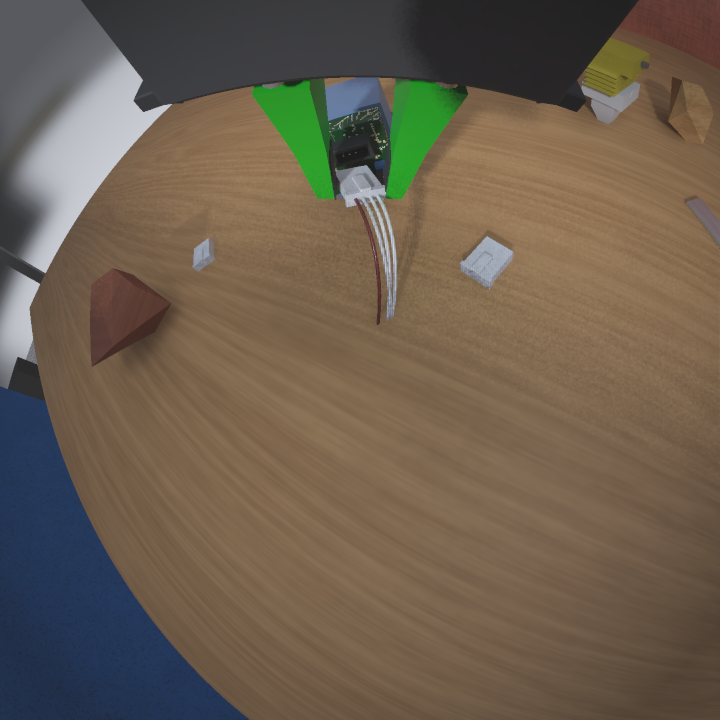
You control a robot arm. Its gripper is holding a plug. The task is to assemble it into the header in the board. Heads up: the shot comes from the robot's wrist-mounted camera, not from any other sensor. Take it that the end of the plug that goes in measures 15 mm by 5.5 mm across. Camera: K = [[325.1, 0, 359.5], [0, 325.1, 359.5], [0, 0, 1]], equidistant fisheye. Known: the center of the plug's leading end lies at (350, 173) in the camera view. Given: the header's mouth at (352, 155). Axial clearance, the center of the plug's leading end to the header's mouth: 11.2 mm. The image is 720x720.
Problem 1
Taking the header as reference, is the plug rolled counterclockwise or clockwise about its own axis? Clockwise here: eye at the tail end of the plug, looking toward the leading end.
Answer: Clockwise
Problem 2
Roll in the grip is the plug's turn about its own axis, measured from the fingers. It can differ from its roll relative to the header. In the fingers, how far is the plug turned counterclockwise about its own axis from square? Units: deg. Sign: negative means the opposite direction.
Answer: 1
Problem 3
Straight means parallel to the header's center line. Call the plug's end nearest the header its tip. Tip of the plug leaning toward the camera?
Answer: No
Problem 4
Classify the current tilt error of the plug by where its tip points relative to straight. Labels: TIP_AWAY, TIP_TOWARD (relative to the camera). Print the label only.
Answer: TIP_AWAY
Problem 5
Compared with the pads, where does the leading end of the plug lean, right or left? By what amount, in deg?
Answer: Left, 19 degrees
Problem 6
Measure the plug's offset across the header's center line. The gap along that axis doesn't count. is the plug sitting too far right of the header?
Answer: no
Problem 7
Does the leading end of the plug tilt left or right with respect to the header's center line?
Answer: Left
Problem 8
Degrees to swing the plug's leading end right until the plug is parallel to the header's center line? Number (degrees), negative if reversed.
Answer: 19
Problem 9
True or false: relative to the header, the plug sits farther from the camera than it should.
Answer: True
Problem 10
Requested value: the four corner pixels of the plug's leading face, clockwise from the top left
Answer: (333, 171), (366, 164), (366, 175), (334, 181)
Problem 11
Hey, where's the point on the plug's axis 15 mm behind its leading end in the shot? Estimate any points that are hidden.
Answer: (361, 190)
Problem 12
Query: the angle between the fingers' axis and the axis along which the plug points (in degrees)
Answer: 66 degrees
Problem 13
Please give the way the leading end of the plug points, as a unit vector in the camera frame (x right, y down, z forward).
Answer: [-0.33, -0.85, 0.41]
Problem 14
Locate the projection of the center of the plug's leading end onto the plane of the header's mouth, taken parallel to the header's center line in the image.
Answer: (350, 159)
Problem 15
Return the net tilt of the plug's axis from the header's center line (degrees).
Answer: 20 degrees
